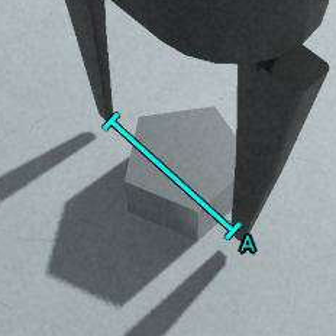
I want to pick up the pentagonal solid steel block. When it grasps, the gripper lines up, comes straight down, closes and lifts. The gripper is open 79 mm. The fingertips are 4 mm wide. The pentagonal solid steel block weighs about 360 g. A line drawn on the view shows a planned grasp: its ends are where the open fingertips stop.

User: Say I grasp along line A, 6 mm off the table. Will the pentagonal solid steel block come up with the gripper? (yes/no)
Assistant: yes
